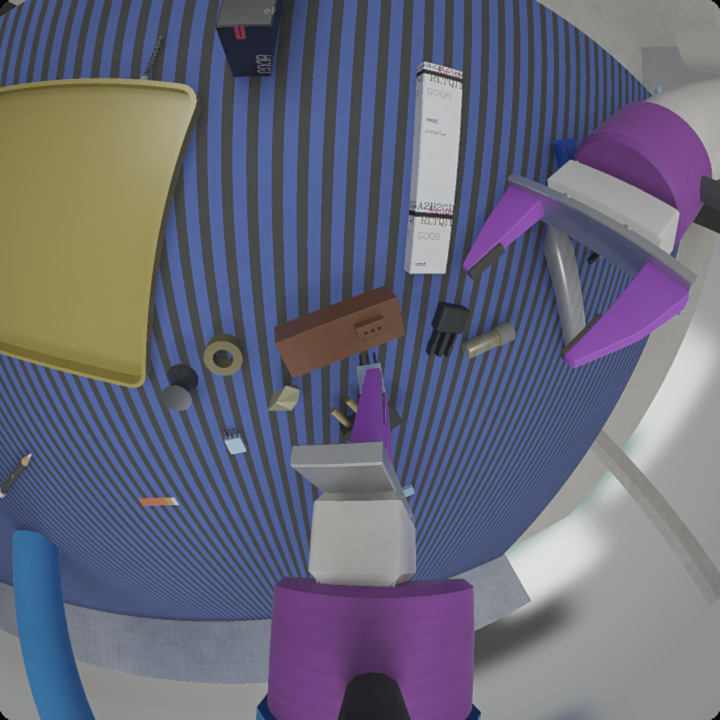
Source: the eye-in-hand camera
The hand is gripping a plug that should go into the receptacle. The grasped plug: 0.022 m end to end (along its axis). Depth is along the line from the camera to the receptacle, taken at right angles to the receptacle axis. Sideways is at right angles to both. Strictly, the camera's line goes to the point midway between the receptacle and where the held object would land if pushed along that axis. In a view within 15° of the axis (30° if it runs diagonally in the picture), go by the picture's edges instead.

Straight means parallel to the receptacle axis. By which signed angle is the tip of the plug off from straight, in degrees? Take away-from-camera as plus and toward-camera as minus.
-17°
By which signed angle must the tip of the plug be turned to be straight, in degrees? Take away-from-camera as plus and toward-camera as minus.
+17°
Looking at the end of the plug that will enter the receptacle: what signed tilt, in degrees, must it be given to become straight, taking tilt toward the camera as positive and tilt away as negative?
-17°
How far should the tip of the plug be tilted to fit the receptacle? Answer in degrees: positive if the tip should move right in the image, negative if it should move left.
-17°
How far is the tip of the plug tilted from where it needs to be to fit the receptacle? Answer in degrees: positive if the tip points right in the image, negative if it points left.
+17°
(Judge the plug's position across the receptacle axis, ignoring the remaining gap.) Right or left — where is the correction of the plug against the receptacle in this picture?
Right
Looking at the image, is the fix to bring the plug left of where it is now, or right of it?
The fix is to bring it right.
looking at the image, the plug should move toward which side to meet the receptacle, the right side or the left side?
the right side
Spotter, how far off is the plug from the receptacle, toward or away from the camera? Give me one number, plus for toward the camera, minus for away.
-7.9 mm
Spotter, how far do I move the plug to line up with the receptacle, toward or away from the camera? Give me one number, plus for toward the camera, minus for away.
+7.9 mm
